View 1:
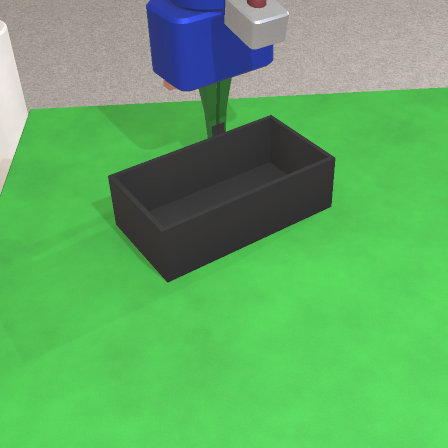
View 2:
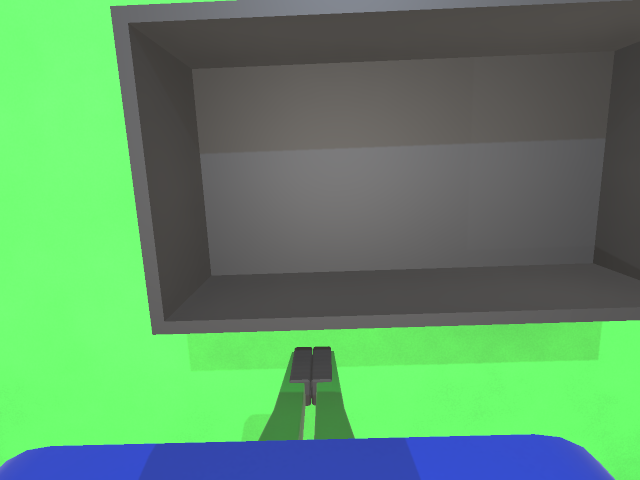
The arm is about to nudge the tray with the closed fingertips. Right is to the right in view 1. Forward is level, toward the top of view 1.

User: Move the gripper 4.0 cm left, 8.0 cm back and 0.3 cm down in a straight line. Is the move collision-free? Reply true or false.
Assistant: false
